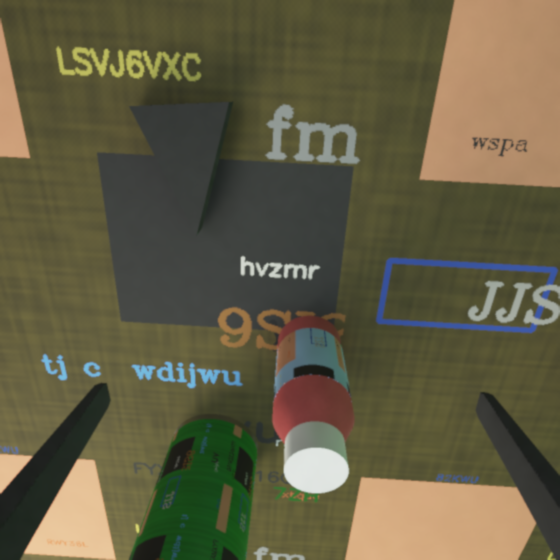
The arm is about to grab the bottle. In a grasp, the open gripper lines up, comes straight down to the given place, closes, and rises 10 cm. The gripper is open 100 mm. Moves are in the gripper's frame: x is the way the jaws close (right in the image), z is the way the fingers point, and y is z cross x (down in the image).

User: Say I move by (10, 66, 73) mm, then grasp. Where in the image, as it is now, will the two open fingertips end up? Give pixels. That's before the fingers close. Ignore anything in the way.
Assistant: (212, 396) and (408, 401)

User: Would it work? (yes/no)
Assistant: yes
